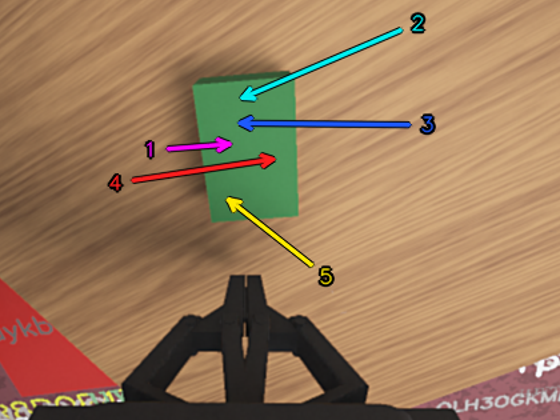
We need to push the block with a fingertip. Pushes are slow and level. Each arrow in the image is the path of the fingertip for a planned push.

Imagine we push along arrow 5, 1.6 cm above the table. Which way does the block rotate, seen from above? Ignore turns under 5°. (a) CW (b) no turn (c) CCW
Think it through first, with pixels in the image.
The push goes from (311, 264) to (228, 199).
In the image, it goes mostly left.
The center of mass is at (249, 147). Projected to the push's height, it's at (249, 152).
The push's line passes below the center of mass.
Pushing left, below the center of mass, turns it clockwise.
Answer: a
